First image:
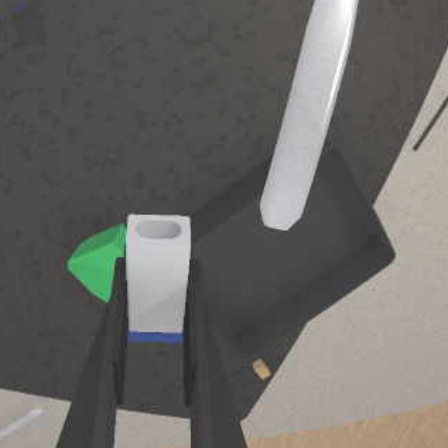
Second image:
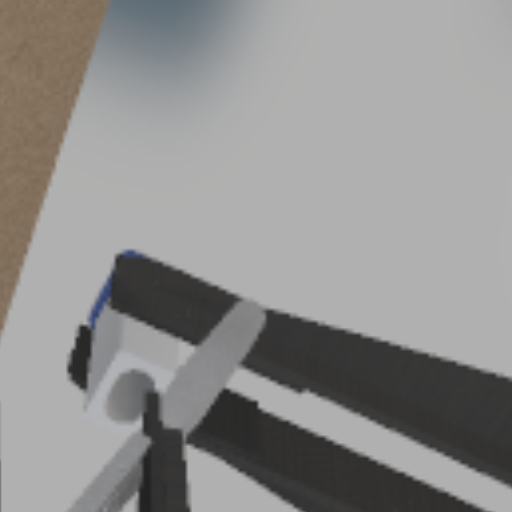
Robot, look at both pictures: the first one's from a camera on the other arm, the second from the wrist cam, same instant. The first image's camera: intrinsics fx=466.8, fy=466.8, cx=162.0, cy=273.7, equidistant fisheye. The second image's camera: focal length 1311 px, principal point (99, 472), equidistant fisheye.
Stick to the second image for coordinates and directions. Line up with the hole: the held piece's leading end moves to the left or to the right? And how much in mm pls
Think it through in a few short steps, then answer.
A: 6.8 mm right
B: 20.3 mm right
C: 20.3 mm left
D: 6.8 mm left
Leading end at (245, 323), hole at (129, 397)
Gap along the axis ≈ 9.8 mm
Pushed straight in, it lands at (243, 296)
Its miss has a component of 112.8 px to the right
Scale that way ≈ 5.56 px/mm
Offset = 112.8 / 5.56 = 20.3 mm
Final answer: C

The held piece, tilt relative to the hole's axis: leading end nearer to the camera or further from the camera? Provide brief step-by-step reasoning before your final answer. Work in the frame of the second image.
Leading end at (245, 323)
50 mm back along its center line: (186, 400)
If it were straight, that would be at (257, 499)
The difference has a component of 85.6 px nearer to the camera
At about 6.12 px/mm, that's 85.6 / 6.12 = 14.0 mm
Its tail end leans asin(14.0 / 50) = 16° that way, so its leading end points further from the camera
Final answer: Further

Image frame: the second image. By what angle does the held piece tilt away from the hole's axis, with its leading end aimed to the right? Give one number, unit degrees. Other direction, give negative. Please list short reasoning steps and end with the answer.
Leading end at (245, 323)
50 mm back along its center line: (186, 400)
If it were straight, that would be at (257, 499)
The difference has a component of 73.1 px to the left
At about 7.39 px/mm, that's 73.1 / 7.39 = 9.9 mm
Its tail end leans asin(9.9 / 50) = 11° that way, so its leading end points to the right
Final answer: +11

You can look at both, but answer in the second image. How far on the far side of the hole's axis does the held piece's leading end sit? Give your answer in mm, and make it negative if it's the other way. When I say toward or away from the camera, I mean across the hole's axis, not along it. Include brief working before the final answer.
The second image: leading end at (245, 323), hole at (129, 397)
The first image: leading end at (275, 226), hole at (158, 229)
Let g be the gap along the axis, d the offset away from the second image's camera, and s the offset to the right in the second image
s ≈ 20.3 mm
In the second image it looks -14.0 mm out along the axis: 0.53 g + 0.84 d - 0.07 s = -14.0
In the first image it looks 1.8 mm out along the axis: 0.77 g - 0.28 d - 0.57 s = 1.8
Solving: g = 9.7 mm, d = -21.1 mm
Final answer: -21.1
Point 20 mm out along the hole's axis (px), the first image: (160, 164)
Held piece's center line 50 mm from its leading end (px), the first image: (332, 20)
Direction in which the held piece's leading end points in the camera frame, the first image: [-0.20, 0.87, 0.45]
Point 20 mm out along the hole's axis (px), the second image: (124, 458)
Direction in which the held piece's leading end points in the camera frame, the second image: [0.26, -0.31, 0.91]
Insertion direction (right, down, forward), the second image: [0.06, -0.58, 0.81]
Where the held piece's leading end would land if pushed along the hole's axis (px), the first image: (268, 256)
